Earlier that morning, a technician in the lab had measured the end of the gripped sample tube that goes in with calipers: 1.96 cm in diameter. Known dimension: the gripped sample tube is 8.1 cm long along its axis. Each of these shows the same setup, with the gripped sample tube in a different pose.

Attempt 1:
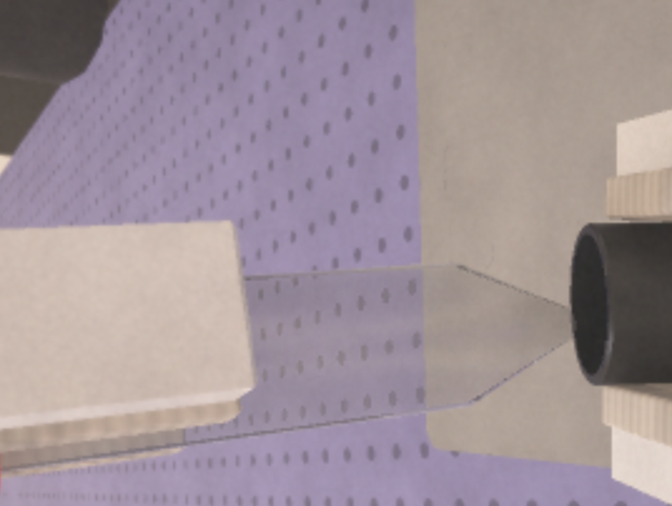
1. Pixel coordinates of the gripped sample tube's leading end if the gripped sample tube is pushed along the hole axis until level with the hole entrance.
[589, 322]
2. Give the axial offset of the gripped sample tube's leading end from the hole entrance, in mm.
4

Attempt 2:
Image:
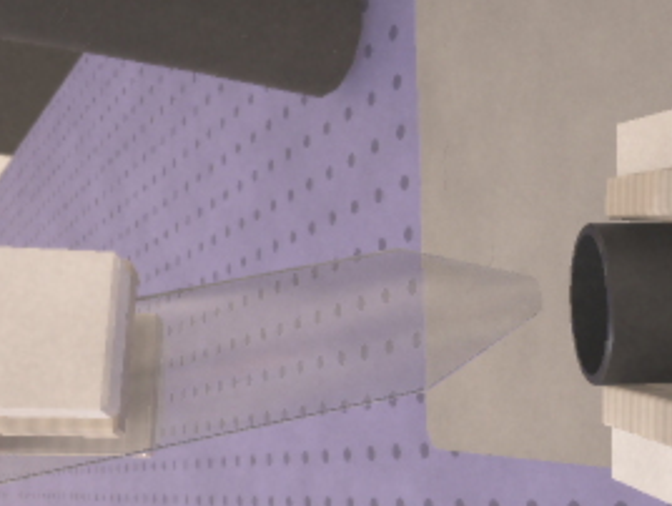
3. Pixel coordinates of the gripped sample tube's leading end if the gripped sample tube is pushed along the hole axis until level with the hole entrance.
[599, 292]
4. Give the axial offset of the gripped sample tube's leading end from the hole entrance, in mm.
9

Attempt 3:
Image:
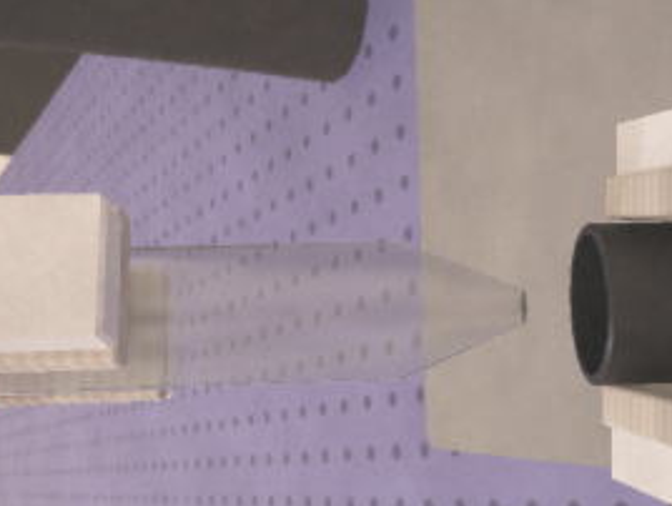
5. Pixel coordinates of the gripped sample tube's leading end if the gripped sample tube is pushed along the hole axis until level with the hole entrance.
[588, 304]
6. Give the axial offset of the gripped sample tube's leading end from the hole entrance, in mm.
9
